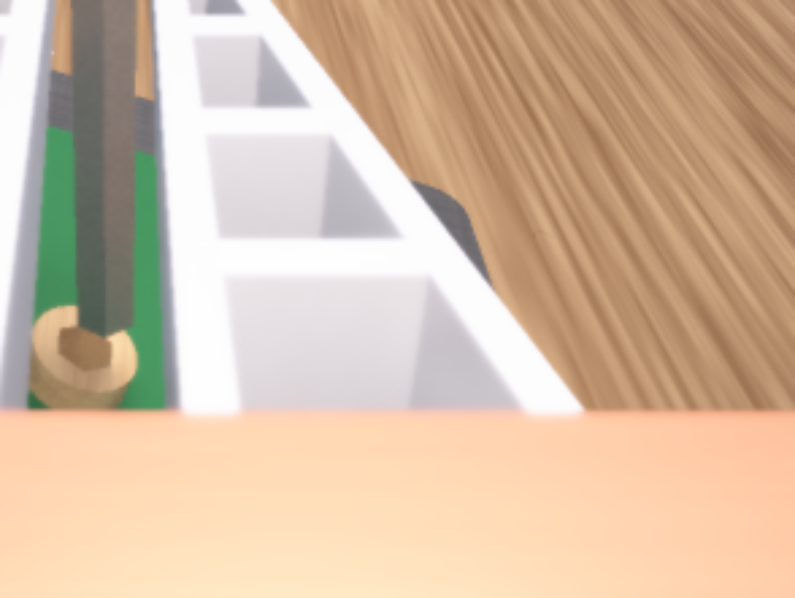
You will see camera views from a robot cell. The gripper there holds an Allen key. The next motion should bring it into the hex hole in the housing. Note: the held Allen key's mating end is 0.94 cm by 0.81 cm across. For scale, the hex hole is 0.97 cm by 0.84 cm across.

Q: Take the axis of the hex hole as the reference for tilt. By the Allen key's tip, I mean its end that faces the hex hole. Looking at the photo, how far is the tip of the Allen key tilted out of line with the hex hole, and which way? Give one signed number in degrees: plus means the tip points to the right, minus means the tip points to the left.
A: 17.2°
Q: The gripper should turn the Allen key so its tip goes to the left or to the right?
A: So the tip goes to the left.
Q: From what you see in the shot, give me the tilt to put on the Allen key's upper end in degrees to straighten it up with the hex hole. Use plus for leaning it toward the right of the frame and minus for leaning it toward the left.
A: 17.2°
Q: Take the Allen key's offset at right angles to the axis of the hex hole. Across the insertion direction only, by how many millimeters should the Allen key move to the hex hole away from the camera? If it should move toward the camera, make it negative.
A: +3.6 mm
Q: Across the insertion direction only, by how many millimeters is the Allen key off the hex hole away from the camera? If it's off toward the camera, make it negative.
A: -3.6 mm
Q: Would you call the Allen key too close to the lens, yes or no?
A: Yes
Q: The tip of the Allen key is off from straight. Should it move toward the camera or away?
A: toward
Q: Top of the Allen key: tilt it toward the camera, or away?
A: Away
